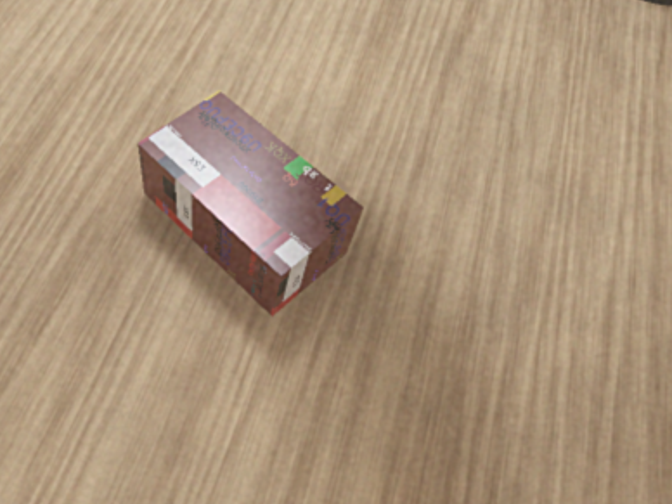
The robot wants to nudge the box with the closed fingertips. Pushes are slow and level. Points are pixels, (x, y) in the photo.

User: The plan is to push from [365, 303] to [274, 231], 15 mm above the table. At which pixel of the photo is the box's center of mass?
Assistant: [244, 199]

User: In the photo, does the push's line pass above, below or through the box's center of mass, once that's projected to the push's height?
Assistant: Through it

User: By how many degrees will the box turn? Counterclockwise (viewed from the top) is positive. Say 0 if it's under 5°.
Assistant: 0
